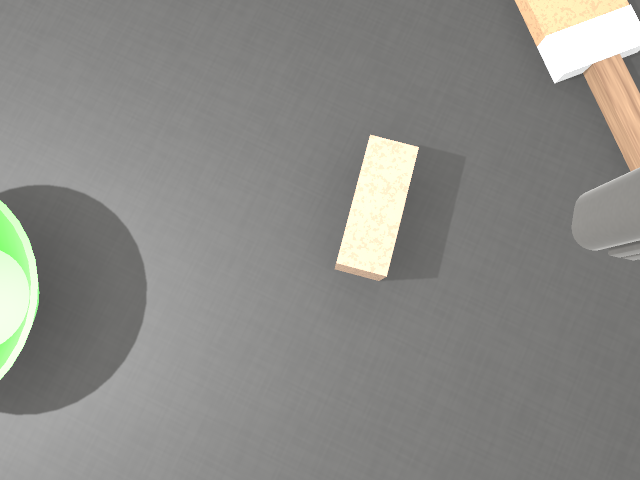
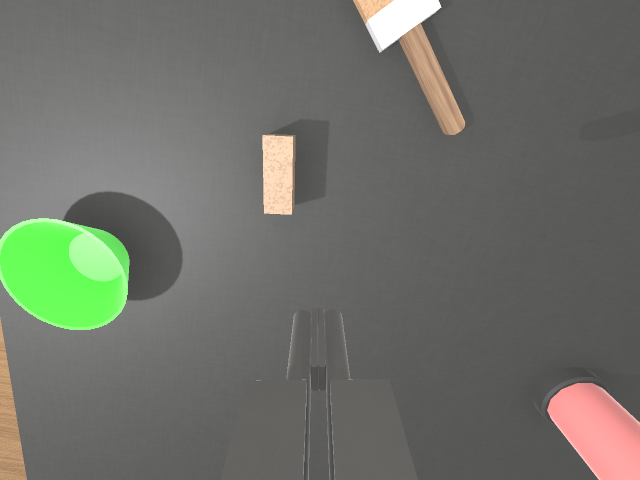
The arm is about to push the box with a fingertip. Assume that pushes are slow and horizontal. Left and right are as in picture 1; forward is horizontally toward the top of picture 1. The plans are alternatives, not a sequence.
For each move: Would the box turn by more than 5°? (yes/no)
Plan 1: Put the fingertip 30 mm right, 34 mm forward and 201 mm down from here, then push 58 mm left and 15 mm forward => yes
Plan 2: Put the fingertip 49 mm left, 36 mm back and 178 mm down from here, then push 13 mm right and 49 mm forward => no
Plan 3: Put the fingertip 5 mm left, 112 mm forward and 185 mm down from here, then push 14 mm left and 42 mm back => no
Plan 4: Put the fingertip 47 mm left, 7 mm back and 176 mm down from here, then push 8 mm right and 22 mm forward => no
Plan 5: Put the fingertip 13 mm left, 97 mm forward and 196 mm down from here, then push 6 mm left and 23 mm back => no
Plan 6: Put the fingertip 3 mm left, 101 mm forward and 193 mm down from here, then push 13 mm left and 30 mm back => no
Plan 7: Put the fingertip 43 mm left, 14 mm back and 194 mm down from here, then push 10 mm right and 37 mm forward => no
